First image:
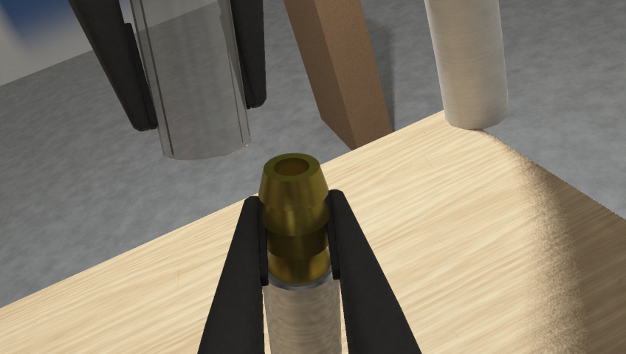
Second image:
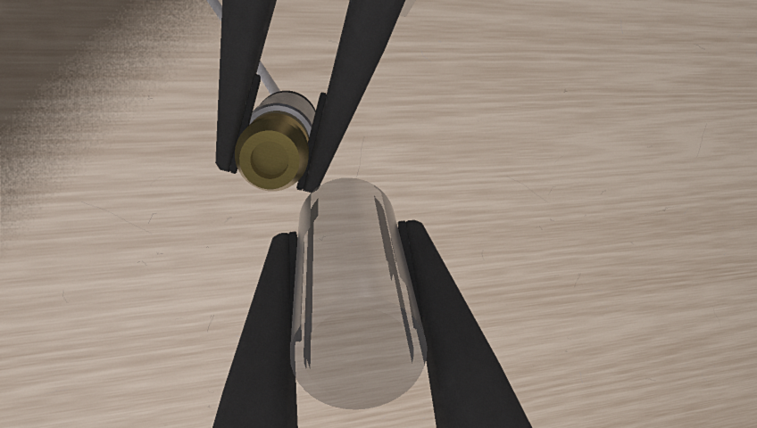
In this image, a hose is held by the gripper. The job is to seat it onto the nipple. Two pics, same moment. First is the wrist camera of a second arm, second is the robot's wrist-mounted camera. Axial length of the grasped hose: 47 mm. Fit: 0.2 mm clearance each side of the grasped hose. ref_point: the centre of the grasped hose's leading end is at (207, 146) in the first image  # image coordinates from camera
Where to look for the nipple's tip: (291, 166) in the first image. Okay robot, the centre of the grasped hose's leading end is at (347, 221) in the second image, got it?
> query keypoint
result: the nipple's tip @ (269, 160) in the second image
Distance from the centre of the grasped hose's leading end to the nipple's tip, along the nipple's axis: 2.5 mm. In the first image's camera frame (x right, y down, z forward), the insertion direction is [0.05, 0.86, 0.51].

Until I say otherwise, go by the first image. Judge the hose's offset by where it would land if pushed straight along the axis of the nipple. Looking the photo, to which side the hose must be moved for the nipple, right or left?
Right
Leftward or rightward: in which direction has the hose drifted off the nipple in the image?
Leftward
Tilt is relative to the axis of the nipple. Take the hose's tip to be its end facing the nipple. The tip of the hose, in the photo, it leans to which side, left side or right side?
right
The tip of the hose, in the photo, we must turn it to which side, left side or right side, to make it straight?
left
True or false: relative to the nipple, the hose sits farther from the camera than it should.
True
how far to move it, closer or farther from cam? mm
closer, 9.9 mm
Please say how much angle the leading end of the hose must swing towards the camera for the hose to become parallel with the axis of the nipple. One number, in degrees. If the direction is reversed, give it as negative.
-11
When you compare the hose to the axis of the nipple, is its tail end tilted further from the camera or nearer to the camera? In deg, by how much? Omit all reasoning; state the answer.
11 degrees further
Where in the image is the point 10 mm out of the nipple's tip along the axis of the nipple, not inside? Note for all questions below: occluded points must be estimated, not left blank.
(288, 126)
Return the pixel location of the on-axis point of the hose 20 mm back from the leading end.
(191, 59)
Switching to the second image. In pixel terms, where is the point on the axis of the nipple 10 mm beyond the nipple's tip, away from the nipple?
(265, 168)
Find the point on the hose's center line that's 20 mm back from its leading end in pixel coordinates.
(351, 267)
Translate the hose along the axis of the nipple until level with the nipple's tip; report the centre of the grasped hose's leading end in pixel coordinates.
(346, 218)
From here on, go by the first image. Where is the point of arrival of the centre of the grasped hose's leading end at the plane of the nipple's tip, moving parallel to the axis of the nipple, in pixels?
(209, 155)
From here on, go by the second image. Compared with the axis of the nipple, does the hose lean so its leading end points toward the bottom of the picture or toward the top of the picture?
up
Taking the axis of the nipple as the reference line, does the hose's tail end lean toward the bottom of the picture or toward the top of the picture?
down
